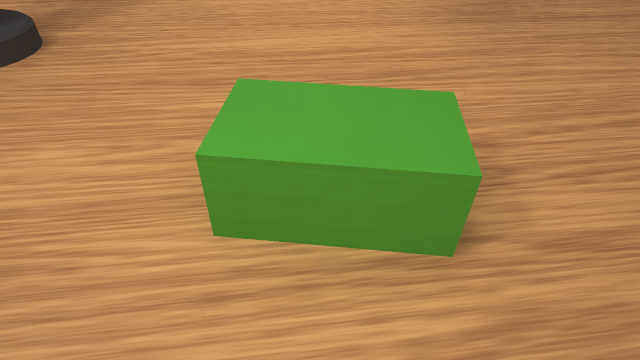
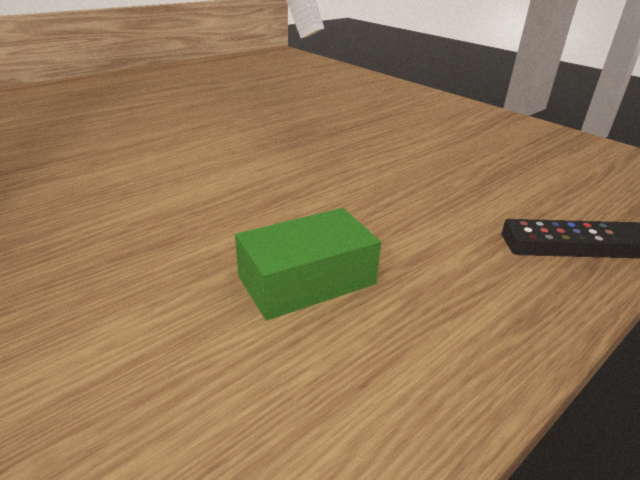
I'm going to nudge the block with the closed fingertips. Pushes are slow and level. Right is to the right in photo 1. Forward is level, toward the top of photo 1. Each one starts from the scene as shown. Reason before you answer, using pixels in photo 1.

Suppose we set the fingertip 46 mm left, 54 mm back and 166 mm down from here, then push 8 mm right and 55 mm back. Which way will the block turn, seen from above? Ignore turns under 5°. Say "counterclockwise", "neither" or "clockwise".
Center of mass: (338, 161)
Path: (369, 123) to (399, 190)
Looking along the push, its line passes 26 mm left of the center of mass.
Pushing on the left turns it clockwise.
Answer: clockwise

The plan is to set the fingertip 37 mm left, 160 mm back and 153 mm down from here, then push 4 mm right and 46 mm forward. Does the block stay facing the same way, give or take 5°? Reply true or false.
Center of mass: (338, 161)
Path: (431, 261) to (418, 174)
Looking along the push, its line passes 35 mm right of the center of mass.
Pushing on the right turns it counterclockwise.
Answer: false
